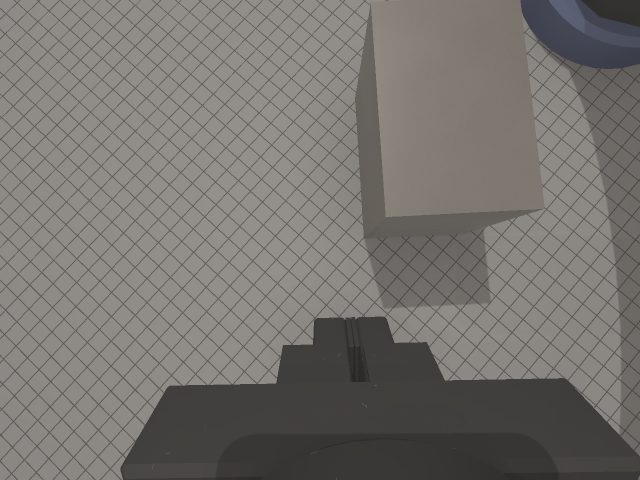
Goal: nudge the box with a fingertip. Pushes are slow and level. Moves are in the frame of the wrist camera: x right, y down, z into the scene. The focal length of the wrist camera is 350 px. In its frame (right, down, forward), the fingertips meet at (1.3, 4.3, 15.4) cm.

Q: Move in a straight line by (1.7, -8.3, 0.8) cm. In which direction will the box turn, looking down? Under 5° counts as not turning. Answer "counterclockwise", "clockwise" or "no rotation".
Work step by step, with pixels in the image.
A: The push goes from (350, 336) to (384, 153).
In the image, it goes mostly up.
The center of mass is at (426, 139). Projected to the push's height, it's at (416, 153).
The push's line passes left of the center of mass.
Pushing up, left of the center of mass, turns it clockwise.
Answer: clockwise

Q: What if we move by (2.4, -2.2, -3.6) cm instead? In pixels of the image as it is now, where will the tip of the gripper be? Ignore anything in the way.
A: (431, 302)

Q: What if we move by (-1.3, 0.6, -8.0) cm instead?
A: (322, 471)
